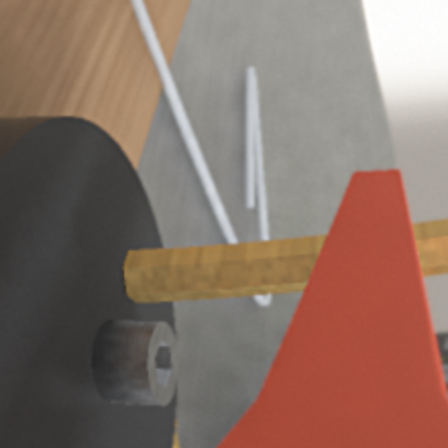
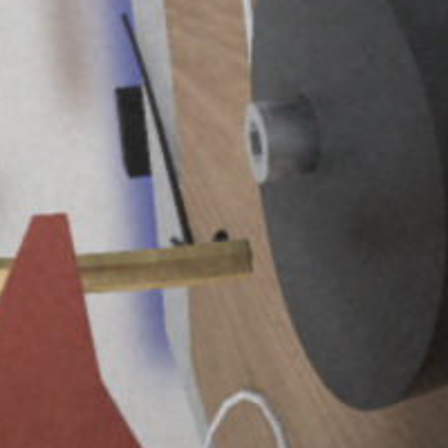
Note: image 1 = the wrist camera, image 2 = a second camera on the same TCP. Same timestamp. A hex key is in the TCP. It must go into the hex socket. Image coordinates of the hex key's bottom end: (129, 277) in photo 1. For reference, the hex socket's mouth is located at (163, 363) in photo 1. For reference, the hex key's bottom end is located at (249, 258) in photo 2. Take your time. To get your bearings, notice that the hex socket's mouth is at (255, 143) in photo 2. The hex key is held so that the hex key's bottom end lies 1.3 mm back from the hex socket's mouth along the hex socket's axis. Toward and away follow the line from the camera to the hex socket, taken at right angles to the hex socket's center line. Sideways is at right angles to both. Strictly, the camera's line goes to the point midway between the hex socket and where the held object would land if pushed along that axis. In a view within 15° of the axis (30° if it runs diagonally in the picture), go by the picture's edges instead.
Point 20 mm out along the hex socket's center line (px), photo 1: (323, 364)
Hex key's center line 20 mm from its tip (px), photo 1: (308, 263)
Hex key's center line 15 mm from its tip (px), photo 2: (146, 269)
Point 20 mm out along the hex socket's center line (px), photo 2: (109, 164)
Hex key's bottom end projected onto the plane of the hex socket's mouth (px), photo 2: (258, 256)
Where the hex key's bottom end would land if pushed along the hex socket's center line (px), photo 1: (118, 276)

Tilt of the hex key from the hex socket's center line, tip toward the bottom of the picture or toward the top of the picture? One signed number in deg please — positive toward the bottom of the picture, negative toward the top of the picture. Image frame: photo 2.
3

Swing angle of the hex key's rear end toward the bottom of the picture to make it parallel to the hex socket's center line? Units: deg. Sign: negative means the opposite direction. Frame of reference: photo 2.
3

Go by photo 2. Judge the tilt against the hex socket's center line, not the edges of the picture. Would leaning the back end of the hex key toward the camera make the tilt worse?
No

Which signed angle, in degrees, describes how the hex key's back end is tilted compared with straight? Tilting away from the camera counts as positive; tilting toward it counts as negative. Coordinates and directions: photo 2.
+4°

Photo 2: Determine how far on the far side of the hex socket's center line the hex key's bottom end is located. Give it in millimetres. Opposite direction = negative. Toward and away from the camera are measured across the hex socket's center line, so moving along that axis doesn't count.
8

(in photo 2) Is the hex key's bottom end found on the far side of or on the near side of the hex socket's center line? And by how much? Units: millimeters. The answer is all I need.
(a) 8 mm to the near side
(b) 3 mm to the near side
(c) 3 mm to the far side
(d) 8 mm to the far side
d
